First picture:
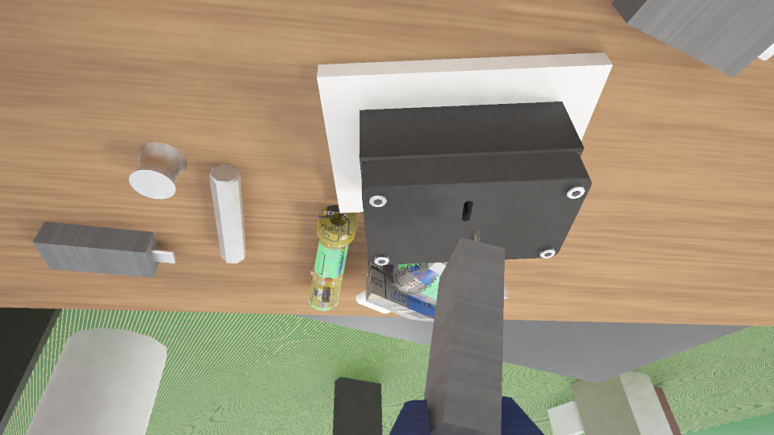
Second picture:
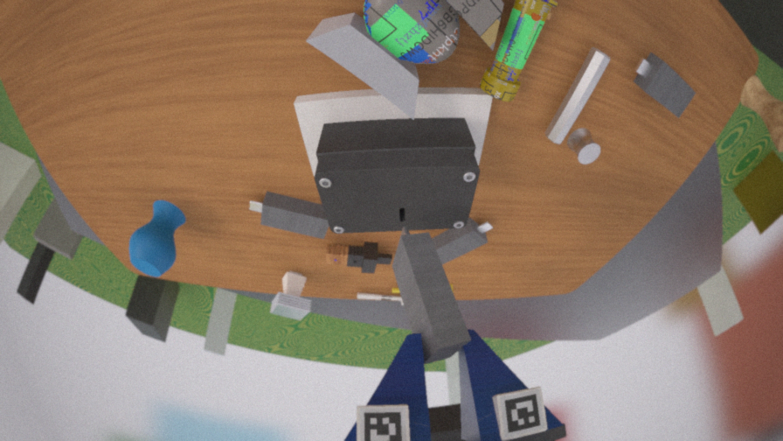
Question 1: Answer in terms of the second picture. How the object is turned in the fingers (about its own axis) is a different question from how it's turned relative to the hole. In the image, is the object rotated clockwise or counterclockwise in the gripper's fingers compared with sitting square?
clockwise
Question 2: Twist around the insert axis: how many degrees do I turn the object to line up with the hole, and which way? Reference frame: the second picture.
11°, counterclockwise
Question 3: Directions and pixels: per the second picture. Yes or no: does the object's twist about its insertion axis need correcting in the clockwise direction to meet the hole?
No
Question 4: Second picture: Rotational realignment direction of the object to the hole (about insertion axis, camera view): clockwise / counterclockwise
counterclockwise
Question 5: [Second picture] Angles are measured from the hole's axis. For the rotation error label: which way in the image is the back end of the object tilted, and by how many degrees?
Right, 12°
